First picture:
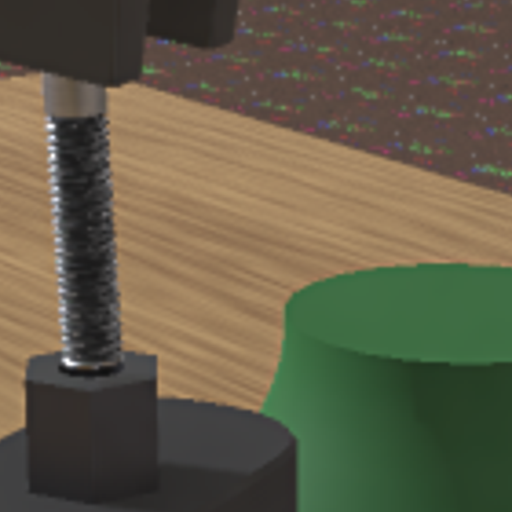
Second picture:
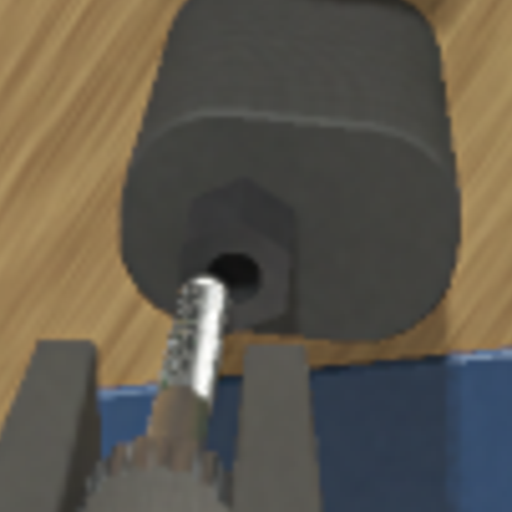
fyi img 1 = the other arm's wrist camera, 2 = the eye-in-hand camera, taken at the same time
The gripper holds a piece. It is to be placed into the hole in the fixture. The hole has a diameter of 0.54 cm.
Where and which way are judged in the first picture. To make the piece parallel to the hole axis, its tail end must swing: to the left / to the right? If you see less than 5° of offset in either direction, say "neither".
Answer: neither
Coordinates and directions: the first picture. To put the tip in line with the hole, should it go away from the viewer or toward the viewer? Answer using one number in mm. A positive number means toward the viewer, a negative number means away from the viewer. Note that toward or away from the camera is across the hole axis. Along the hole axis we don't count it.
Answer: -3
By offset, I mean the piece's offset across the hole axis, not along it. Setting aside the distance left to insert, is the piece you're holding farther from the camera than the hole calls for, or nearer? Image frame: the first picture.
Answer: Nearer
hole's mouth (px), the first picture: (91,367)
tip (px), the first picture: (93,359)
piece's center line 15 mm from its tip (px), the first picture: (80,173)
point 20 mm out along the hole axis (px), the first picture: (84,121)
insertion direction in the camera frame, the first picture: [-0.01, 0.93, 0.36]
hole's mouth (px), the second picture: (233,278)
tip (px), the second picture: (204,301)
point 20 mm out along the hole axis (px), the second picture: (217,393)
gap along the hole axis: 2 mm
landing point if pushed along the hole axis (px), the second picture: (205,292)
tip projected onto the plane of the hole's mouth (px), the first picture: (93,379)
